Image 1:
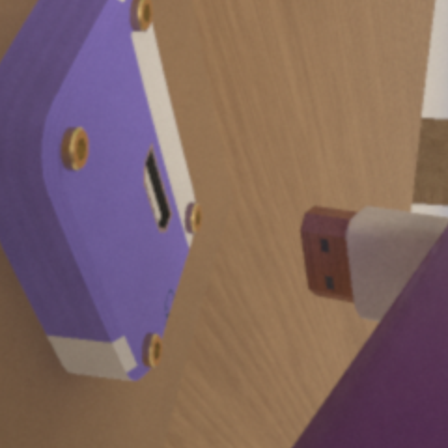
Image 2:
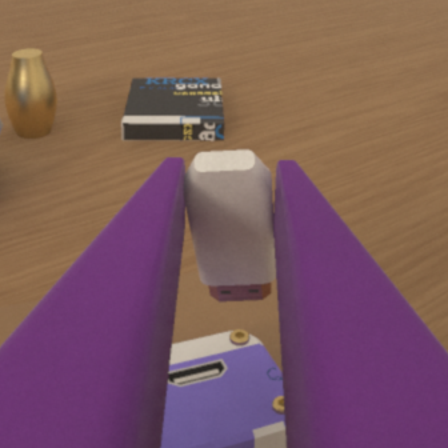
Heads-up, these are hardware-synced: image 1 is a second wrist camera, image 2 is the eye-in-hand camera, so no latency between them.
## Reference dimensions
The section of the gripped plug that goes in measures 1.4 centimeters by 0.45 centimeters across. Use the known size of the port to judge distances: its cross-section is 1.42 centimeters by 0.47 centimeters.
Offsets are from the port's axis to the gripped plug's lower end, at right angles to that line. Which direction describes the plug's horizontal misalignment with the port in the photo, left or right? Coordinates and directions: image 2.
Right
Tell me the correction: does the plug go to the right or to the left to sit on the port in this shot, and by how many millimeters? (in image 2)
To the left, 10.0 millimeters
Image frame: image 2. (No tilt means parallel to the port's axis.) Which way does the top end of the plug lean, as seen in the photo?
Left
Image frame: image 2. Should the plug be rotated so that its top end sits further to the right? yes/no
yes
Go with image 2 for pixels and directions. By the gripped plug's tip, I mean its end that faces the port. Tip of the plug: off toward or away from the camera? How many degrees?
Away, 20°
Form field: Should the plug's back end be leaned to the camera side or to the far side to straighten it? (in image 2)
The back end should be leaned 20° to the far side.
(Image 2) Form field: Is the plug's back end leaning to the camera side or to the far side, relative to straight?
The back end leans 20° to the camera side.
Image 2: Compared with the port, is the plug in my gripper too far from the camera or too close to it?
It's too far from the camera.
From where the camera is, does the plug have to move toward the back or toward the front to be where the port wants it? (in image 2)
front
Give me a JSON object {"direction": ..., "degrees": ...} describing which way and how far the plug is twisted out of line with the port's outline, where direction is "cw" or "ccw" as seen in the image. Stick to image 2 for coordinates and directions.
{"direction": "cw", "degrees": 23}
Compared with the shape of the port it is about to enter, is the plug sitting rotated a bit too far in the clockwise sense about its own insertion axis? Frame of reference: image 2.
Yes
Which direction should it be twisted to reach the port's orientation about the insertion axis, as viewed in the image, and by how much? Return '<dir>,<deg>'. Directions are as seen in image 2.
counterclockwise,23
